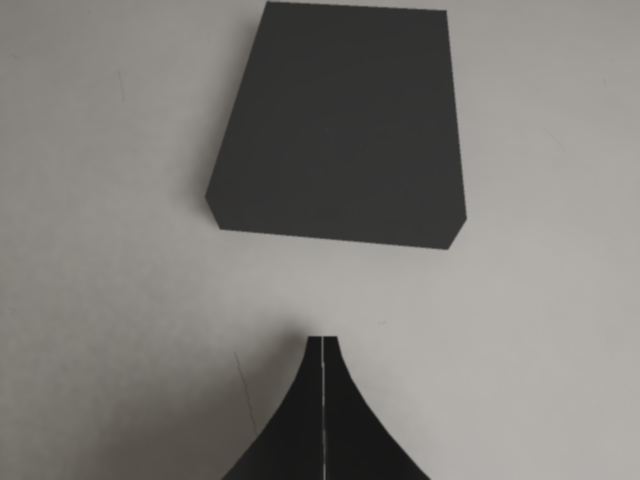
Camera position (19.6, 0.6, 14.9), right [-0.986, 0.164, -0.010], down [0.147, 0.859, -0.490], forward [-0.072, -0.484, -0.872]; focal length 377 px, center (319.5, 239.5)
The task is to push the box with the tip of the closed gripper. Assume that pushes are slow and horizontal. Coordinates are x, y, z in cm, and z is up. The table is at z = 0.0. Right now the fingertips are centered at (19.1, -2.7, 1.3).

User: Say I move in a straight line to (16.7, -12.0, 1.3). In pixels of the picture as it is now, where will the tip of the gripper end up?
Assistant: (338, 146)

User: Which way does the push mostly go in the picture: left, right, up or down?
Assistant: up

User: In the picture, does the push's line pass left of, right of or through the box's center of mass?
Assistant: Through it

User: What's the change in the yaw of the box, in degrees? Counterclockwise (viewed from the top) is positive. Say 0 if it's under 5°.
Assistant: 0

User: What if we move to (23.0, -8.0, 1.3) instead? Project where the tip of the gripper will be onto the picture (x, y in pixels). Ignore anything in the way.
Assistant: (207, 235)

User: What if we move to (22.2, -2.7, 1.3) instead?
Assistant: (235, 361)

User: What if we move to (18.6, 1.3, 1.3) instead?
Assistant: (358, 472)

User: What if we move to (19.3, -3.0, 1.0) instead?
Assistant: (314, 340)

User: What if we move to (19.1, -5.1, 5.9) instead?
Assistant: (307, 221)
